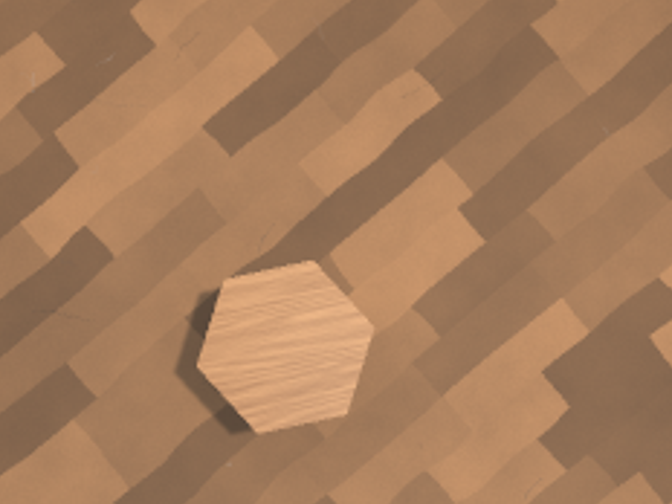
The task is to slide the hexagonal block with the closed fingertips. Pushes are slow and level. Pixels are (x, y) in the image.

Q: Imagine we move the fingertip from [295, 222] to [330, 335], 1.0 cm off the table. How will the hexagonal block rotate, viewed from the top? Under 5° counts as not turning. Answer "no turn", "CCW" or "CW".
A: CW
